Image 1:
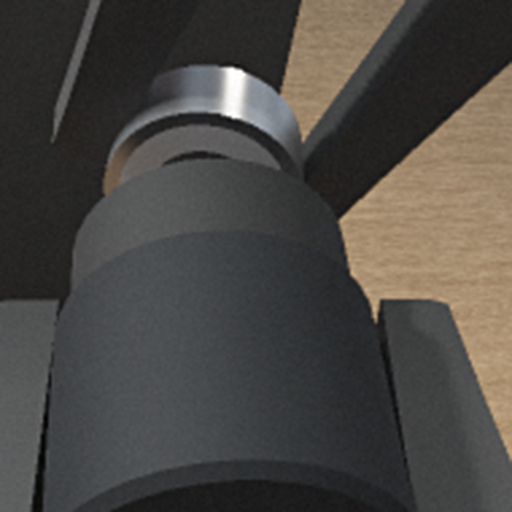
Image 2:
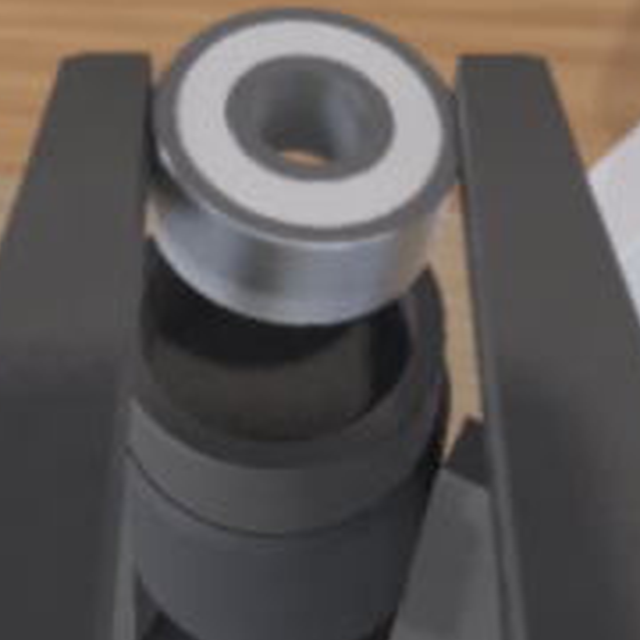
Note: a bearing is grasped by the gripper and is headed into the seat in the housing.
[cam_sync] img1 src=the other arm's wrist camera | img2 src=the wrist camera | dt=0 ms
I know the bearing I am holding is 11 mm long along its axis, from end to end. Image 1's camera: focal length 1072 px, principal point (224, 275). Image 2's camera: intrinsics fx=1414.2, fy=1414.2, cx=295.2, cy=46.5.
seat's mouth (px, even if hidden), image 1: (209, 260)
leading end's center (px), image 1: (203, 195)
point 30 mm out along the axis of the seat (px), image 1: (197, 102)
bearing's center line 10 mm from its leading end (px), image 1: (207, 149)
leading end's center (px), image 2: (293, 196)
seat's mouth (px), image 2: (277, 315)
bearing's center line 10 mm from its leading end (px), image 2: (309, 121)
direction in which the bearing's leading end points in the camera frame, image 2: [-0.13, 0.68, 0.72]
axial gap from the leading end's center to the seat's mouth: 15 mm
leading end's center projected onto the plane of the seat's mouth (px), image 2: (292, 291)
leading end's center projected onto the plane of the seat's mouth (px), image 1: (209, 278)

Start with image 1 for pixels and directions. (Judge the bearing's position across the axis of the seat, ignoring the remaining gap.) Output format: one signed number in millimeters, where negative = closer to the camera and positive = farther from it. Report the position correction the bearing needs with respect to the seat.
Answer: -3

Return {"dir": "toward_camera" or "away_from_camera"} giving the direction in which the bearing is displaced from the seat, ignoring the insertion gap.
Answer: {"dir": "away_from_camera"}

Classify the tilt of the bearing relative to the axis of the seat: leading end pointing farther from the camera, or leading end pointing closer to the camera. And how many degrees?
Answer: 4° closer

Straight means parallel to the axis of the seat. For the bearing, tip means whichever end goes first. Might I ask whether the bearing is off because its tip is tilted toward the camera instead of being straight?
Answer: Yes
